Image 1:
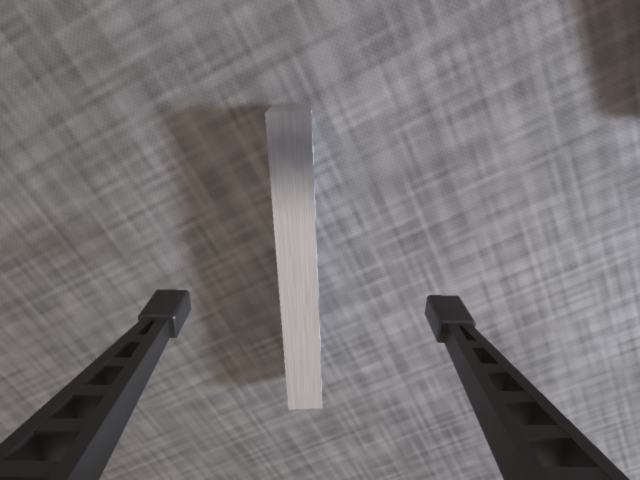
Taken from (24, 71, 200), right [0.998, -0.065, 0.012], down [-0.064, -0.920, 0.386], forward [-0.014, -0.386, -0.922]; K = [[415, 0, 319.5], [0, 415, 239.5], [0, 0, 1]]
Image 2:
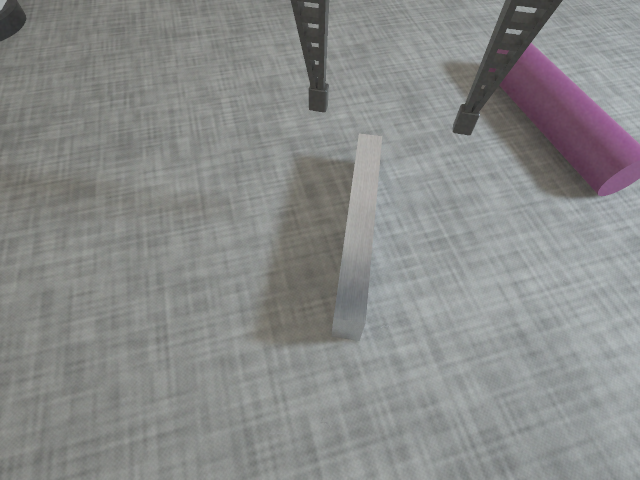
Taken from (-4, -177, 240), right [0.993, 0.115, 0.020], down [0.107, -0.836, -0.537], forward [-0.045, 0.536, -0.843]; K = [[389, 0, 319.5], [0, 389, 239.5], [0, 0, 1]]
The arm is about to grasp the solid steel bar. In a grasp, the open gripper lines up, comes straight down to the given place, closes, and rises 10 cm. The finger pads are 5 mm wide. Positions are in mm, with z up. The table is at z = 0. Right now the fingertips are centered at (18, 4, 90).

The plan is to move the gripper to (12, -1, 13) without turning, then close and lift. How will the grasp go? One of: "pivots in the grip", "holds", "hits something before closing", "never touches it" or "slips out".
holds

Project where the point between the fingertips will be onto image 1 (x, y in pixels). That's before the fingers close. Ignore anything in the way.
(300, 229)

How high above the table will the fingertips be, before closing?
13 mm

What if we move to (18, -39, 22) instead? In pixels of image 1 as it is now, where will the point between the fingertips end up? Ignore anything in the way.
(317, 305)

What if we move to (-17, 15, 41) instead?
(223, 220)
